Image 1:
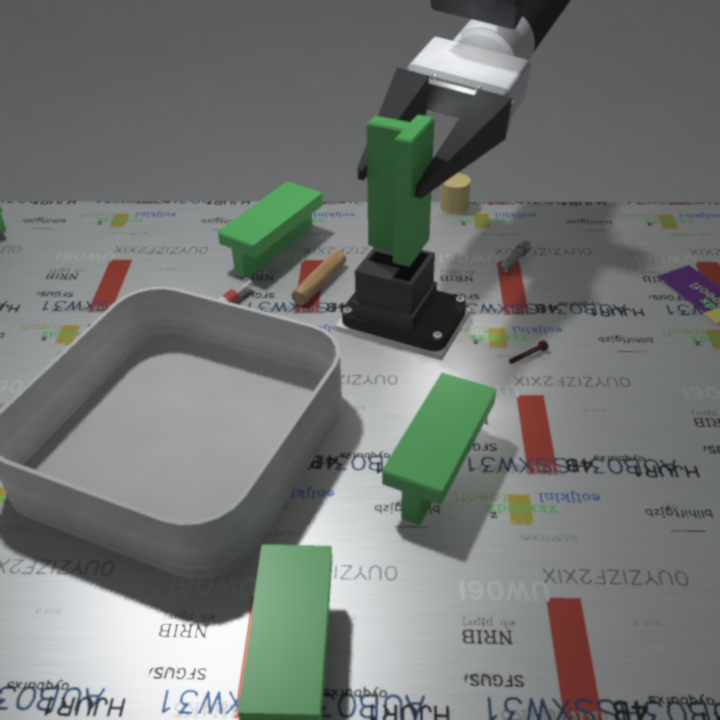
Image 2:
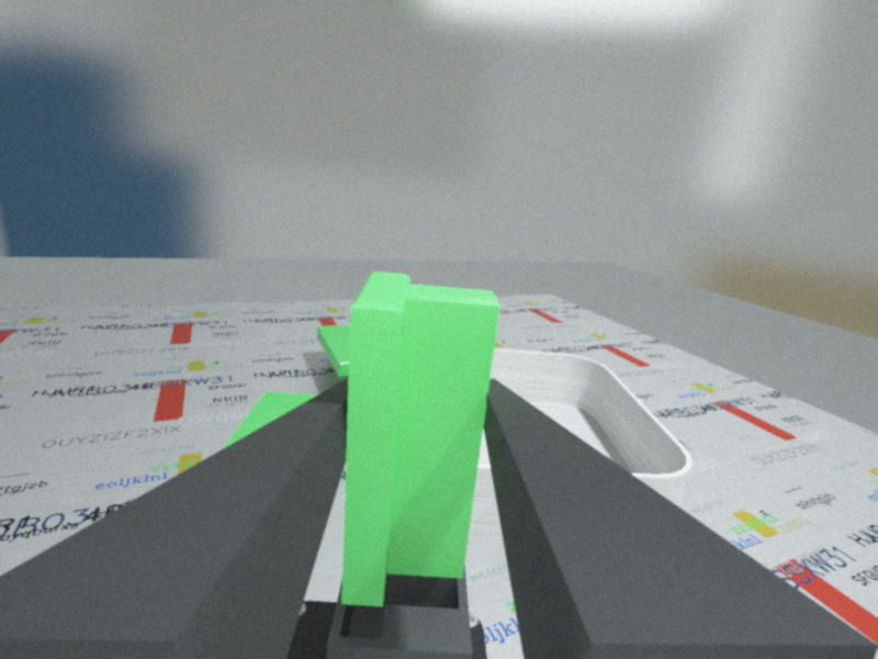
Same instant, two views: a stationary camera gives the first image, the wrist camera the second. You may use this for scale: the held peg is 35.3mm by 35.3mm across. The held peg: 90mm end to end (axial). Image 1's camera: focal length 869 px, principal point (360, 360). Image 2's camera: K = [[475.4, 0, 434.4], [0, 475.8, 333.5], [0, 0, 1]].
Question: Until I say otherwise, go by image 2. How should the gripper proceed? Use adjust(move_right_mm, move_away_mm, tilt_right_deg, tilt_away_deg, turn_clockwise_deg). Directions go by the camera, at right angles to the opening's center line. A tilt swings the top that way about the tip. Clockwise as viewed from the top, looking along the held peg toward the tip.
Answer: adjust(0.0, 0.0, 0, 0, 0)
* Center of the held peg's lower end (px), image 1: (395, 248)
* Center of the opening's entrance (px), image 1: (395, 261)
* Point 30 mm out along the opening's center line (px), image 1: (395, 224)
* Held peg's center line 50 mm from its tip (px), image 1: (396, 182)
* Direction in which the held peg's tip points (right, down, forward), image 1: [0.02, 0.75, 0.66]
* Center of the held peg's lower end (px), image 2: (406, 562)
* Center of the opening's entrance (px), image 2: (404, 589)
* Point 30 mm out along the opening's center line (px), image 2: (410, 514)
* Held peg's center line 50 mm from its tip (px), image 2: (418, 425)
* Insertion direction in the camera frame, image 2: [-0.09, 0.94, 0.32]
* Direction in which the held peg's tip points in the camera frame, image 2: [-0.09, 0.94, 0.32]
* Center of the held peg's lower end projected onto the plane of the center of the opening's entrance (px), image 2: (404, 589)
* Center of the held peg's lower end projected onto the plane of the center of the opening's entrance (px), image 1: (395, 261)
